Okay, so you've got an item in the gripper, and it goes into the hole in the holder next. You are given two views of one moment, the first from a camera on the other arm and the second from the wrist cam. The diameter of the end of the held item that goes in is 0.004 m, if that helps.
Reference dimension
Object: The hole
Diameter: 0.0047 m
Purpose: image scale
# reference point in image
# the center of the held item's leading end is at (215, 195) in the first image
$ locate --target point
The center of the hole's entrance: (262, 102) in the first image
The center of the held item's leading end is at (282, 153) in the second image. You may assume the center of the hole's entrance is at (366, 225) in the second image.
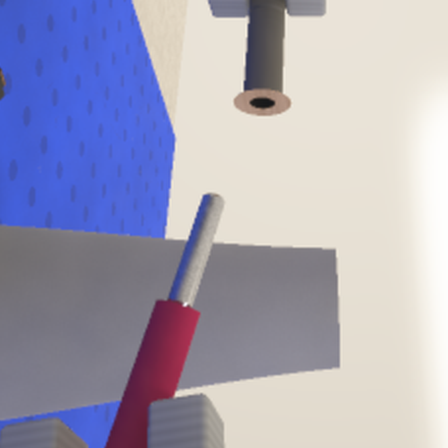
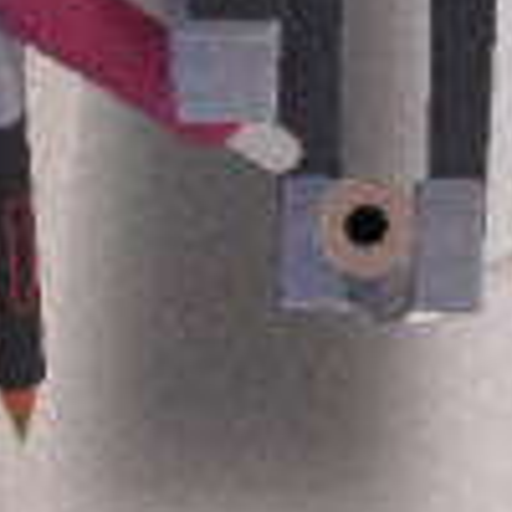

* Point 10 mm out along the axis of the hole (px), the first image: (259, 153)
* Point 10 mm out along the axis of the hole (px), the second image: (359, 203)
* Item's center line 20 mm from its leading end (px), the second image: (202, 101)
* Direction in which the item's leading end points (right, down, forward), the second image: [0.35, 0.27, 0.90]
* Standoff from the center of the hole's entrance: 19 mm
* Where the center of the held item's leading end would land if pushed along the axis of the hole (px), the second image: (302, 199)
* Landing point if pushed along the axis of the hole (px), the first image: (223, 96)
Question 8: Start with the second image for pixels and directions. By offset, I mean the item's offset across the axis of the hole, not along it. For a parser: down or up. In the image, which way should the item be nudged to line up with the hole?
down
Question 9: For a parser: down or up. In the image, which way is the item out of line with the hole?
up
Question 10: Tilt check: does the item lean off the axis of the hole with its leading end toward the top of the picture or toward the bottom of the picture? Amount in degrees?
Up, 1.1°
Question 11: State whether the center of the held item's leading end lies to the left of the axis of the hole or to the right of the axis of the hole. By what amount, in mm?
Left, 7 mm
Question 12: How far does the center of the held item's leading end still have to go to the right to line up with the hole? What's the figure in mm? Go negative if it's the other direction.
7
